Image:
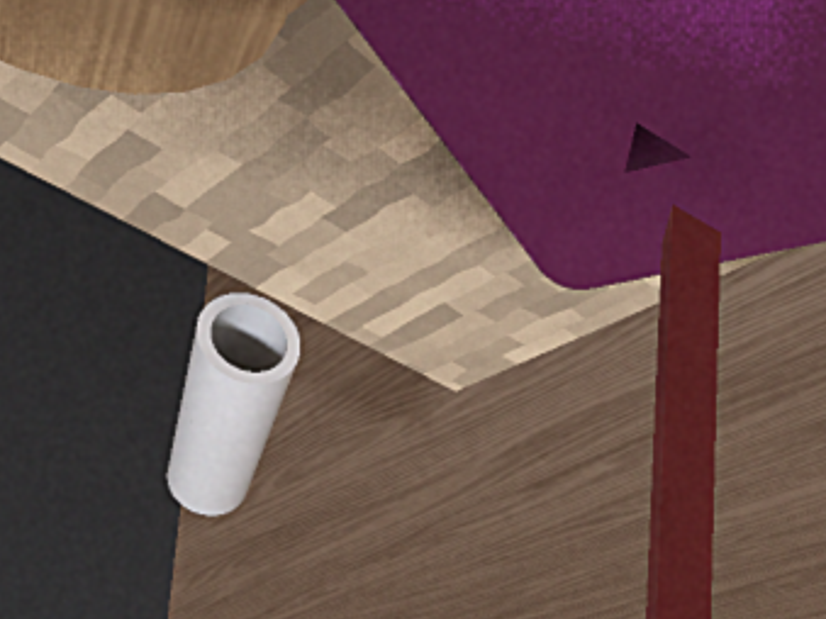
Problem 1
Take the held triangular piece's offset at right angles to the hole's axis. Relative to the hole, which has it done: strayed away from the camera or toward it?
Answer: away
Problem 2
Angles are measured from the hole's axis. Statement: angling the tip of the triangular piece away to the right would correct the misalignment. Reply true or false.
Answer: false
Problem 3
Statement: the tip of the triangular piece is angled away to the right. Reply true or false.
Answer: true
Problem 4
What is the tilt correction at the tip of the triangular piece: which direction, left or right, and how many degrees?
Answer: Left, 2°
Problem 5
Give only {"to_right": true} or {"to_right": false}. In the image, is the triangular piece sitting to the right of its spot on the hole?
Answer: {"to_right": true}
